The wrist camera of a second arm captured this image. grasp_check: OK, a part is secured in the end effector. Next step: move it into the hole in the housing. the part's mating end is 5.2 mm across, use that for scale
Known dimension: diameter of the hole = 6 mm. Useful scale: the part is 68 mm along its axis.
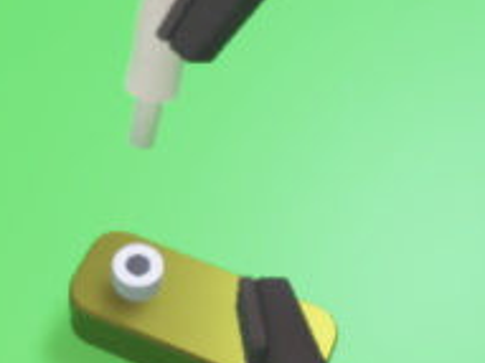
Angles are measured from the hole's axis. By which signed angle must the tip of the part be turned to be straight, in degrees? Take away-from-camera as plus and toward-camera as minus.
+18°
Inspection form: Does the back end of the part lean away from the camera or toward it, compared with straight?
The back end leans 18° away from the camera.
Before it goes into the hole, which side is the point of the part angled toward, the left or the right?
It's angled toward the left.
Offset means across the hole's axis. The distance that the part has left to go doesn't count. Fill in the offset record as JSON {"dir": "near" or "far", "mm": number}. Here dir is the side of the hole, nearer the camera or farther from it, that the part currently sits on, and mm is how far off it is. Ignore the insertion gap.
{"dir": "far", "mm": 1.1}
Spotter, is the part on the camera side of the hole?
No
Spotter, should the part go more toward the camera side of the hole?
Yes
